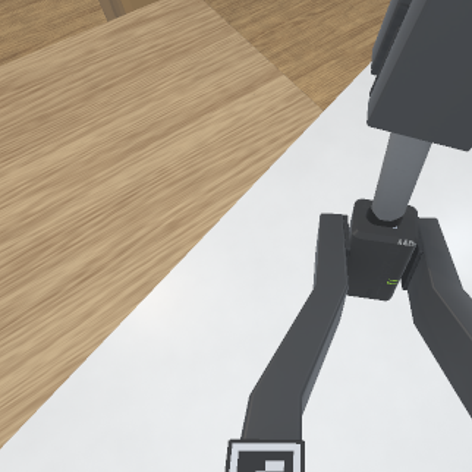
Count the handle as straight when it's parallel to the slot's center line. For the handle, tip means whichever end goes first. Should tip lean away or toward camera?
toward
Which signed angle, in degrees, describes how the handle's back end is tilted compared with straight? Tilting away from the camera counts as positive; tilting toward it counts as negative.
-7°
